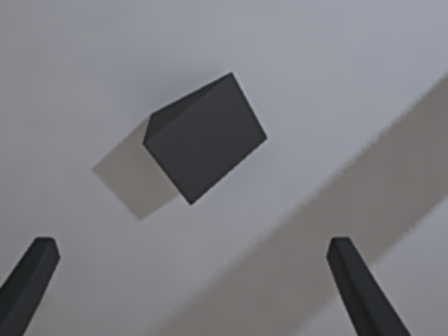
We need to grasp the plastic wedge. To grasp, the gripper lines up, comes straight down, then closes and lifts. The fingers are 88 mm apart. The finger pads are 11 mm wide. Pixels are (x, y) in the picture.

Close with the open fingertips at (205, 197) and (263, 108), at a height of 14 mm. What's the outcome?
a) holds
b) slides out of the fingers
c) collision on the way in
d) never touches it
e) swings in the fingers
b
